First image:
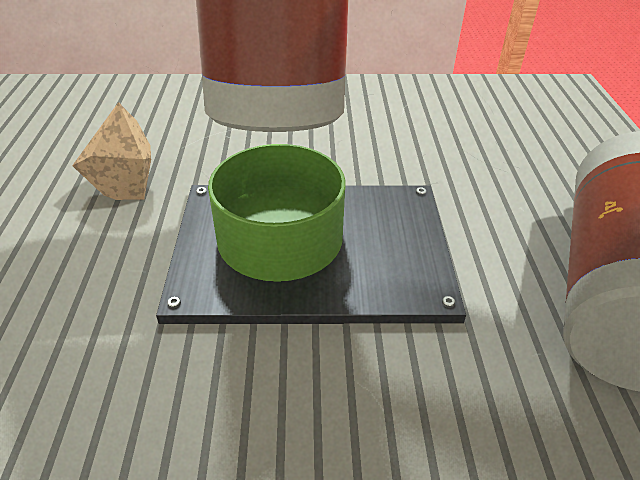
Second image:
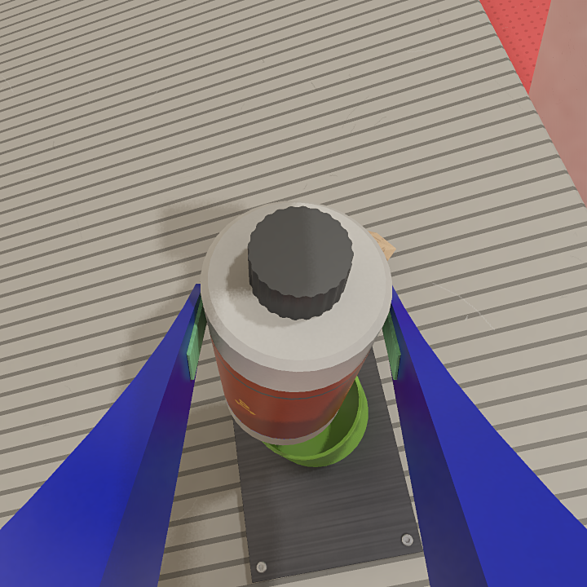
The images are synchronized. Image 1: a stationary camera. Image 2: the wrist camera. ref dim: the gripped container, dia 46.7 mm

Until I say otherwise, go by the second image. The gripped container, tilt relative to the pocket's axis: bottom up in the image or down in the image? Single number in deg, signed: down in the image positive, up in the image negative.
2
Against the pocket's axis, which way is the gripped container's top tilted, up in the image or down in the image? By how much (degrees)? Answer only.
2° up
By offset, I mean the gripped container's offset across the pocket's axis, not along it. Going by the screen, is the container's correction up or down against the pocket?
The correction is up on the screen.
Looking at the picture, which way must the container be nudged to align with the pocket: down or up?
Up
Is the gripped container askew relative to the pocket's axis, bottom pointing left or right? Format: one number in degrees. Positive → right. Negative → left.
-16
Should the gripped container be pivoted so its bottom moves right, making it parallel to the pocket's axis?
yes
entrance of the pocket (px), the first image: [277, 180]
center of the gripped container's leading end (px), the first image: [275, 114]
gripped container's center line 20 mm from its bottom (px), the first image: [274, 53]
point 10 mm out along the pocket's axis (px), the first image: [276, 158]
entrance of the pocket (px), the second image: [303, 399]
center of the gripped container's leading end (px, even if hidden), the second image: [283, 386]
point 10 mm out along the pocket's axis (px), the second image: [299, 394]
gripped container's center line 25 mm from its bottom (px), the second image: [286, 366]
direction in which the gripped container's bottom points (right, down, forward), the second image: [-0.05, 0.44, 0.90]
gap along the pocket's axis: 29.1 mm
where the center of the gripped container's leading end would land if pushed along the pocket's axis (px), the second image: [299, 402]
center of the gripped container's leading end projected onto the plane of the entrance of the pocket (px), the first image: [278, 184]
